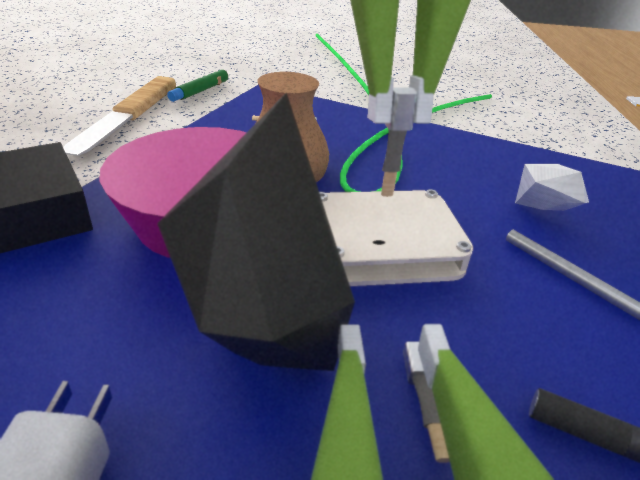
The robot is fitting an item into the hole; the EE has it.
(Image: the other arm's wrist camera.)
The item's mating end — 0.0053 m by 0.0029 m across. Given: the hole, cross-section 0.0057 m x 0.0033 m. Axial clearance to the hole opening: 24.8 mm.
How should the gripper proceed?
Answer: It's lined up and straight, so slide it straight in.
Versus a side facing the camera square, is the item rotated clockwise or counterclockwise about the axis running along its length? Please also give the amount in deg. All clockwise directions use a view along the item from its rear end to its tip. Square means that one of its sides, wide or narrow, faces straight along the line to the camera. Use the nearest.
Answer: Hard to tell from this view: probably between 6° counterclockwise and 40° counterclockwise. A closer look or another angle would help.
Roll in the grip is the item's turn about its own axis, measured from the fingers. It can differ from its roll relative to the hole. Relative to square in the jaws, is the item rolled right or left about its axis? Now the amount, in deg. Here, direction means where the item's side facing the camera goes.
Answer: Unclear from this view: somewhere between 10° left and 24° right. A closer look or another angle would help.
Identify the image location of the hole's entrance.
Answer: [379, 242]
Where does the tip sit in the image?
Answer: [387, 195]
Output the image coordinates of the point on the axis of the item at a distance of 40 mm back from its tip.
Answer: [402, 102]
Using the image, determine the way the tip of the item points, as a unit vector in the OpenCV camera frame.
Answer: [-0.06, 0.80, 0.60]
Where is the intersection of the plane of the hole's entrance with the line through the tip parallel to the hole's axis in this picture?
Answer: [379, 242]
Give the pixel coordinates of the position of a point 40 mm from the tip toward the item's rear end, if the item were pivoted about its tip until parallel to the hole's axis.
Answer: [402, 102]
